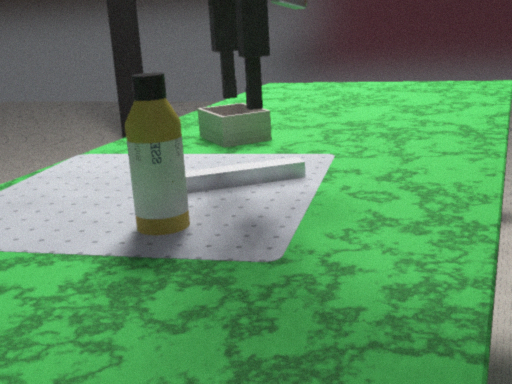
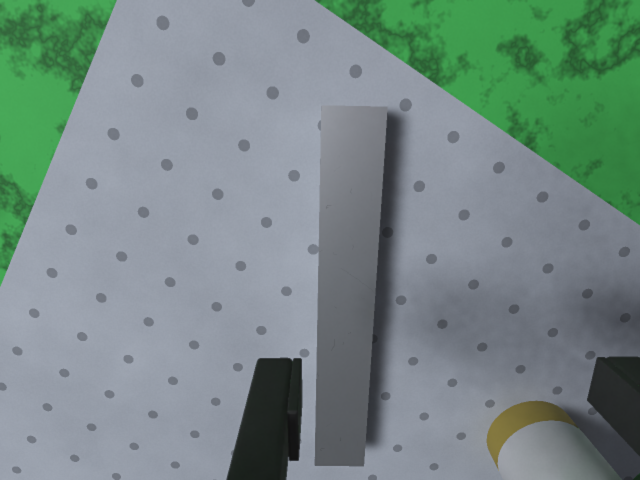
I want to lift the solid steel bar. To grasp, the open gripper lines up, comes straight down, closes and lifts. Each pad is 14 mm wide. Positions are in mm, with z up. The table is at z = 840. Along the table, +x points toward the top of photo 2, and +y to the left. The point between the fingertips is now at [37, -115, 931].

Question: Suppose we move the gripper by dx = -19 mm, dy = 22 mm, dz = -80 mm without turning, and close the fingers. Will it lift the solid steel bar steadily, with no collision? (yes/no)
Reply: yes

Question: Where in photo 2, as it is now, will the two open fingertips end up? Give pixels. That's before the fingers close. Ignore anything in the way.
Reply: [263, 307] and [426, 306]

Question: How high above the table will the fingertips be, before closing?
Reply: 11 mm
